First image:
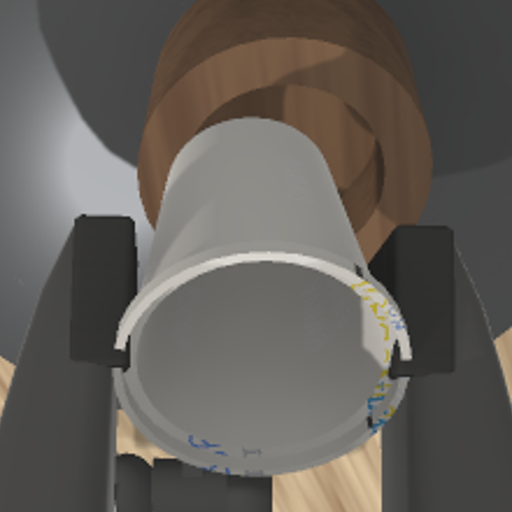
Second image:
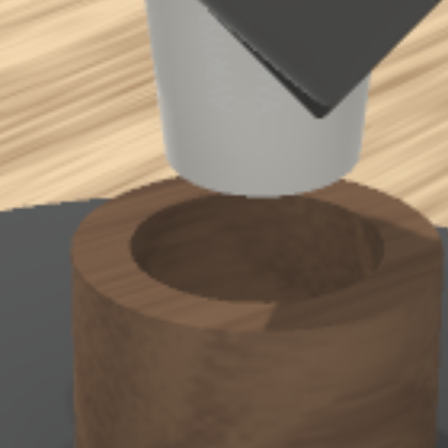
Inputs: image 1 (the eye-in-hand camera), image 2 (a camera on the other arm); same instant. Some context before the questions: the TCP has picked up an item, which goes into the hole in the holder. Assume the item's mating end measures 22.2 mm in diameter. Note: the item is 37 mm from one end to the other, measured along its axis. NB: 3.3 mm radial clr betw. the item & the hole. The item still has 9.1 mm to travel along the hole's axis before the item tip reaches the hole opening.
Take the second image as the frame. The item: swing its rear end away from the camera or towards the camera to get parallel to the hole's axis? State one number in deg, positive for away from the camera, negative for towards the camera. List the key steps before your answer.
If it were straight, the item would be seen about 66° from end-on
It's seen about 63° from end-on
Its rear end leans 66 - 63 = 3° towards the camera, so its tip points away from the camera
=> 3
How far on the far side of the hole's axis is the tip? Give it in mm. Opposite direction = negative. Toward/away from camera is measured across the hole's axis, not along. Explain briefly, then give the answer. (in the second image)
The second image: tip at (262, 150), hole at (257, 244)
The first image: tip at (248, 191), hole at (282, 179)
Let g be the gap along the axis, d the offset away from the second image's camera, and s the offset to the right in the second image
s ≈ 0.5 mm
In the second image it looks 10.7 mm out along the axis: 0.9 g + 0.44 d = 10.7
In the first image it looks -4.7 mm across the axis (right is positive): -0.86 d + 0.51 s = -4.7
Solving: g = 9.1 mm, d = 5.8 mm
=> 5.8
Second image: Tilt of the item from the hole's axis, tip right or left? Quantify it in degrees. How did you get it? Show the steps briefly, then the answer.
Tip at (262, 150)
10 mm back along its center line: (262, 70)
If it were straight, that would be at (263, 68)
The difference has a component of 1.0 px left
At about 8.93 px/mm, that's 1.0 / 8.93 = 0.1 mm
Its rear end leans asin(0.1 / 10) = 1° that way, so its tip points right
=> 1° right
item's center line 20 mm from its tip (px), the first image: (254, 279)
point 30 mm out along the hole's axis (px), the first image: (285, 299)
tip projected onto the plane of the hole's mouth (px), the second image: (261, 223)
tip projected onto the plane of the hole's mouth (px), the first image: (249, 159)
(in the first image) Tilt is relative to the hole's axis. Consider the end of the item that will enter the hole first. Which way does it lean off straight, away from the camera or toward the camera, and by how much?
Toward the camera, 2°
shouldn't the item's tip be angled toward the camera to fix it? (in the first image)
no
